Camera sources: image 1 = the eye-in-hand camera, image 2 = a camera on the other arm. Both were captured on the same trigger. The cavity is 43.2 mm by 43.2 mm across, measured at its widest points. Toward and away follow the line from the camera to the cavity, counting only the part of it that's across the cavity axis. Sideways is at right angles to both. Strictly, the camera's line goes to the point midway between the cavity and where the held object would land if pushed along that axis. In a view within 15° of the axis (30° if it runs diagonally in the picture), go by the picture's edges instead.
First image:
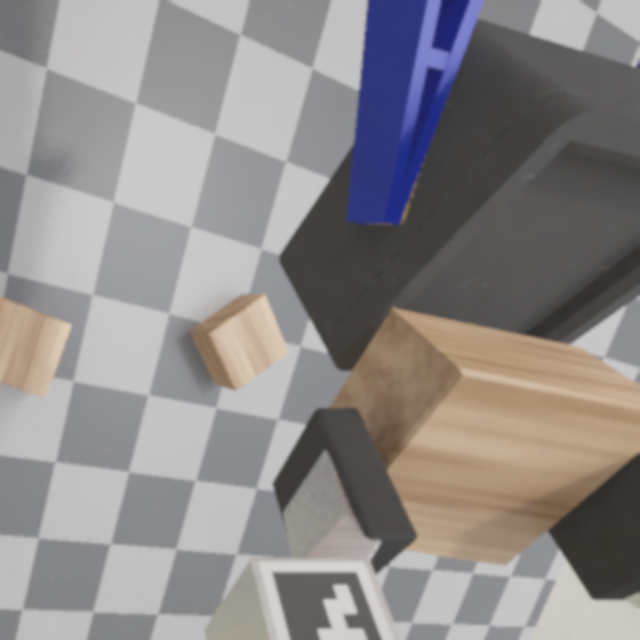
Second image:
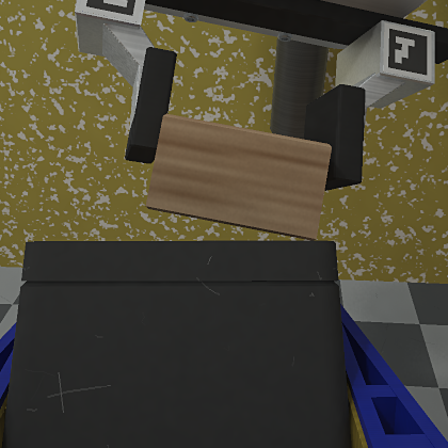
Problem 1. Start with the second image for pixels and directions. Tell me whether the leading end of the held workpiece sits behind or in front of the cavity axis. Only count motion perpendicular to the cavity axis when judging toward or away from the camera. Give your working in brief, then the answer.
The second image: leading end at (229, 212), cavity at (188, 250)
The first image: leading end at (421, 411), cavity at (536, 284)
Let g be the gap along the axis, d the offset away from the second image's camera, and s the offset to the right in the second image
s ≈ 10.0 mm
In the second image it looks 10.0 mm out along the axis: 1.0 g - 0.06 d = 10.0
In the first image it looks -28.1 mm across the axis (right is positive): -0.93 d - 0.37 s = -28.1
Solving: g = 11.6 mm, d = 26.2 mm
Answer: Behind

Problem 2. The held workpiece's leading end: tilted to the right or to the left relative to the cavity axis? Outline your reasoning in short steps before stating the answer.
Leading end at (229, 212)
20 mm back along its center line: (242, 140)
If it were straight, that would be at (228, 141)
The difference has a component of 13.0 px to the right
At about 3.54 px/mm, that's 13.0 / 3.54 = 3.7 mm
Its back end leans asin(3.7 / 20) = 11° that way, so its leading end points to the left
Answer: Left

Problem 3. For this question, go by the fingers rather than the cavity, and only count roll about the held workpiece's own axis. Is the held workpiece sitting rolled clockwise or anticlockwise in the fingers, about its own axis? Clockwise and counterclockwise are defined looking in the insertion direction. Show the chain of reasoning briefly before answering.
Across its leading end, its midline runs from (158, 198) to (300, 225)
Square in the fingers, that would run from (158, 200) to (297, 223)
So it's rolled about 11° clockwise
Answer: Clockwise

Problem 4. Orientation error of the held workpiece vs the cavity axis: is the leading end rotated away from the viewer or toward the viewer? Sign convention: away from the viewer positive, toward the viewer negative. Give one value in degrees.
16

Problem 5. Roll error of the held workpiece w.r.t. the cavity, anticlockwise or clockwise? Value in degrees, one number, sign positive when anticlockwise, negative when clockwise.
1

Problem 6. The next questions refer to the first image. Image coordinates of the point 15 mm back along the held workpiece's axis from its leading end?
(461, 456)

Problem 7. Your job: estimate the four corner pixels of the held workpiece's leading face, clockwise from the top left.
(392, 310), (573, 348), (444, 489), (293, 463)

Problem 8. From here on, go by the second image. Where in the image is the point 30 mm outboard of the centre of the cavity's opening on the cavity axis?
(190, 119)

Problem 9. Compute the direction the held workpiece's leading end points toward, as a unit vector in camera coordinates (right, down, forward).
[-0.18, 0.98, -0.08]

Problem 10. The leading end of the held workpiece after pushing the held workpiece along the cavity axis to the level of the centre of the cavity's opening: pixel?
(229, 255)

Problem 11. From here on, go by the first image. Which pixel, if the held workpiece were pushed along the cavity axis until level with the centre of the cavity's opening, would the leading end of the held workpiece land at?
(396, 371)
